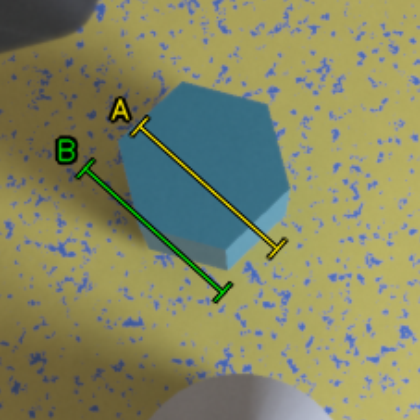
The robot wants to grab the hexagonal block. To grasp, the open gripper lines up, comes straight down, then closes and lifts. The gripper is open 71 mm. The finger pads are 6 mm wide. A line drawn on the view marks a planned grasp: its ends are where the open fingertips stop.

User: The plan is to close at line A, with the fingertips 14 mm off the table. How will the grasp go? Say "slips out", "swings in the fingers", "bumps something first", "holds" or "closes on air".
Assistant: holds
